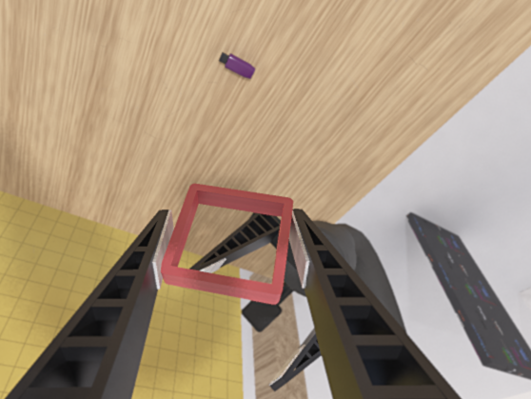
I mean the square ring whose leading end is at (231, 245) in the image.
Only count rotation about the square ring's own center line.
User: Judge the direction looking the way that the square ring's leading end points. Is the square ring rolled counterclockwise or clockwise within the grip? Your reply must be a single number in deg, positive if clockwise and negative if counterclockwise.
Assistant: 12
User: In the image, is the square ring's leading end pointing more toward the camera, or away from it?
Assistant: Away
